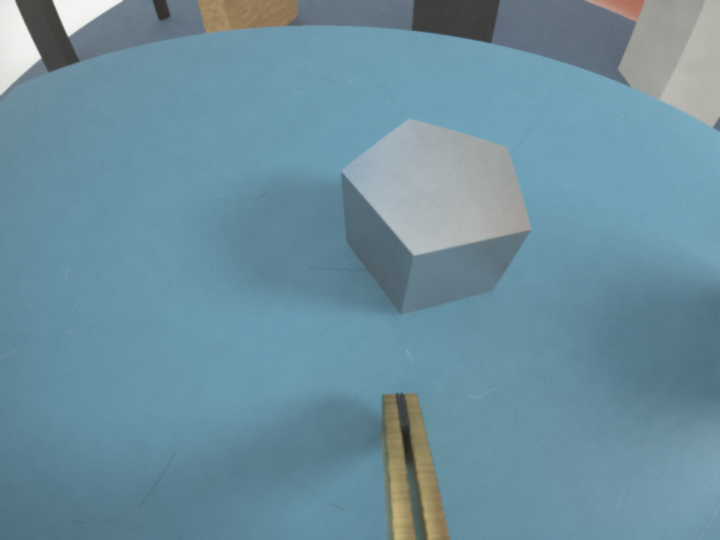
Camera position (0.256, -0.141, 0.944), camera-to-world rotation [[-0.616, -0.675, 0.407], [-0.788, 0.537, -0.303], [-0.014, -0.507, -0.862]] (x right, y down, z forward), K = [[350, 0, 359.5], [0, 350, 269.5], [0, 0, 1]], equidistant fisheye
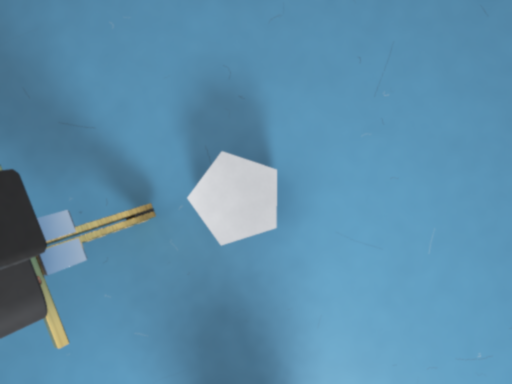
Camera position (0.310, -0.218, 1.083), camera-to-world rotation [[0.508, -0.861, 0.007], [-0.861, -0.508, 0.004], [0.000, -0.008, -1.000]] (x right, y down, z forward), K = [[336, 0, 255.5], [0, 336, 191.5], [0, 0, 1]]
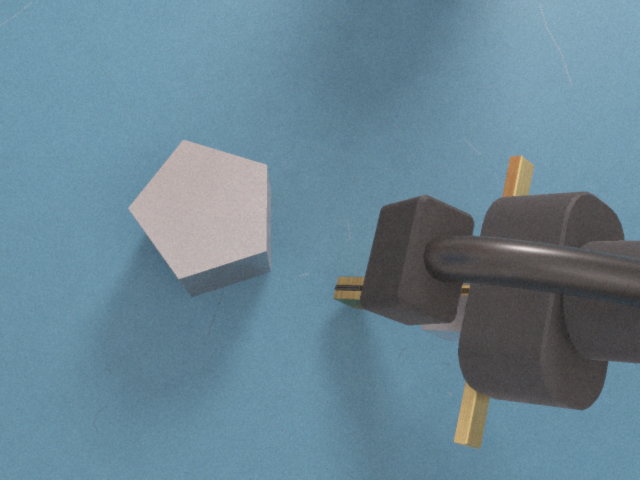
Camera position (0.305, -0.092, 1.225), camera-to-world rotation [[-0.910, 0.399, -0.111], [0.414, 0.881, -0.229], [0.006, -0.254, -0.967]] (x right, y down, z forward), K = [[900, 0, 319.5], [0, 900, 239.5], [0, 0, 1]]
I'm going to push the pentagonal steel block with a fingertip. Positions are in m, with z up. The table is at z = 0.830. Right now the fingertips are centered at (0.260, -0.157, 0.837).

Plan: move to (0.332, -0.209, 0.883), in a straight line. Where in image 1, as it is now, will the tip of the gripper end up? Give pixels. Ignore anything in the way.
(382, 92)

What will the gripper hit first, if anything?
The pentagonal steel block

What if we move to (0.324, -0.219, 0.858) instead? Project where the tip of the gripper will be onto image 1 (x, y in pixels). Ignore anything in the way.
(413, 152)

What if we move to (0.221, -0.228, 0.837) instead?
(606, 354)
